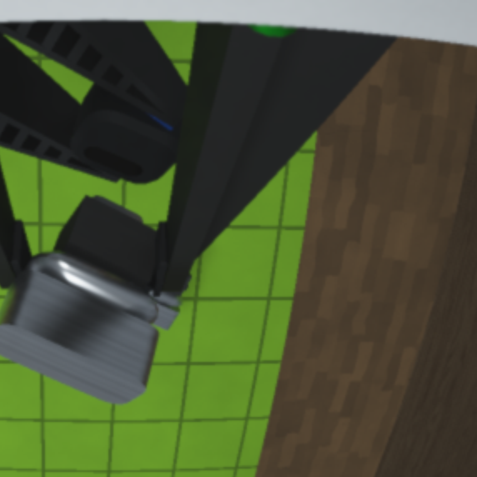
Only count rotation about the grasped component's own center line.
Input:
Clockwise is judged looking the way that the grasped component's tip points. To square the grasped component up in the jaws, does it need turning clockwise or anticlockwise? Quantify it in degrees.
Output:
anticlockwise, 25°

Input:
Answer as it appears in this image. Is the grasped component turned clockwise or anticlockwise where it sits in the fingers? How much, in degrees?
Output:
clockwise, 25°
